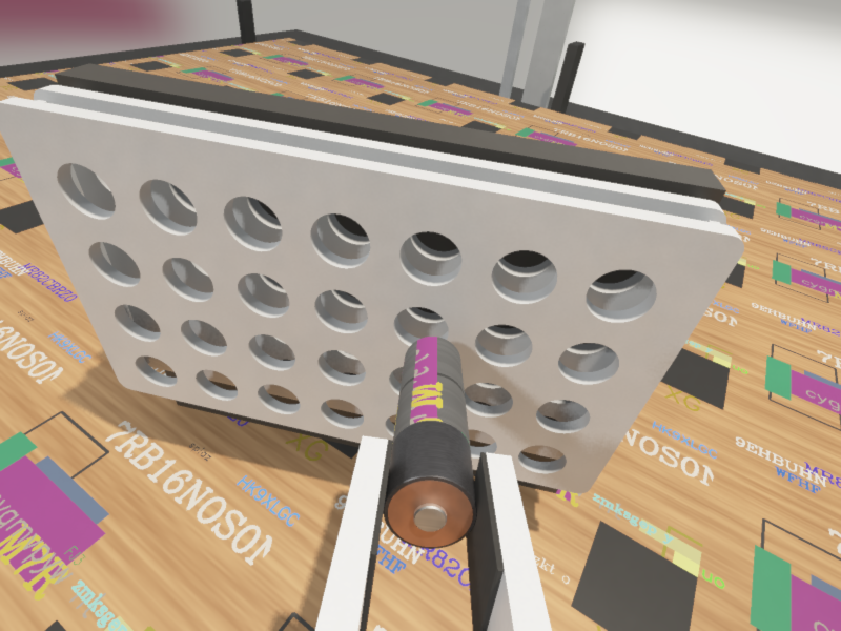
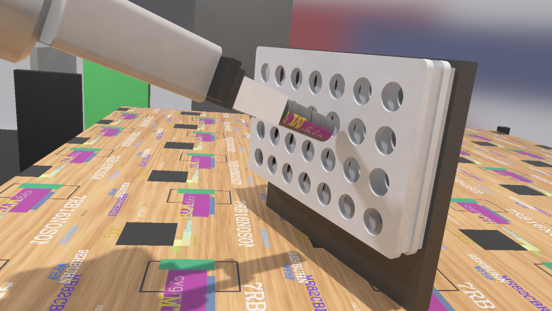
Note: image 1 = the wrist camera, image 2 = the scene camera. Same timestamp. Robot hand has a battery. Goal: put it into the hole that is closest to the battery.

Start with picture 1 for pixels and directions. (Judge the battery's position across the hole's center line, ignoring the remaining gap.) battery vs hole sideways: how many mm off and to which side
7 mm, right

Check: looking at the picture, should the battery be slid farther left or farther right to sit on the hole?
Farther left

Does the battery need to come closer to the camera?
Yes.

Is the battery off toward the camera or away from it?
away

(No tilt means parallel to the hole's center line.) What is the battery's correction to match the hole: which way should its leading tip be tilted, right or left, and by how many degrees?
Right, 5 degrees

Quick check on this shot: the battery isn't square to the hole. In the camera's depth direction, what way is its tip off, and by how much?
Away from the camera, 19°

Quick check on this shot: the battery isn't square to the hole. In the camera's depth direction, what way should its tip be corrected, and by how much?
Toward the camera, 19°
